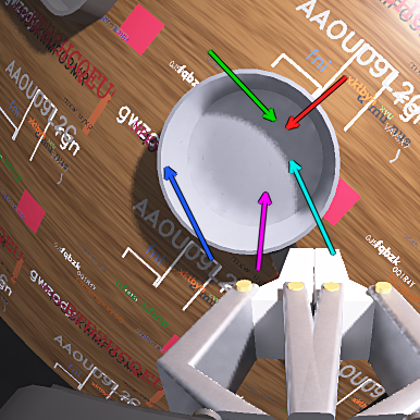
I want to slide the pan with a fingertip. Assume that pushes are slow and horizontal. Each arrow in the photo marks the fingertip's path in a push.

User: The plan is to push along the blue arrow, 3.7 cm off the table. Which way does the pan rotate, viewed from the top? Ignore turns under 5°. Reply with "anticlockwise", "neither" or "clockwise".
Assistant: clockwise
